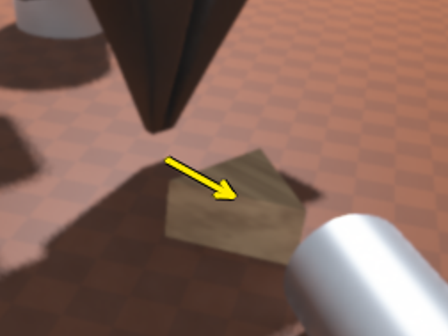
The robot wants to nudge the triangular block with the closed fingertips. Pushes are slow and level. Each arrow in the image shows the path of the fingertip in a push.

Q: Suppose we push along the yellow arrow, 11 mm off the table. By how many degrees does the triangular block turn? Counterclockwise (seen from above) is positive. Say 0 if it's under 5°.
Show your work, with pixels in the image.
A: The push goes from (168, 160) to (232, 195).
In the image, it goes mostly right.
The center of mass is at (241, 205).
The push's line passes through the center of mass.
Pushing right, through the center of mass, slides it with almost no turn.
Answer: 0
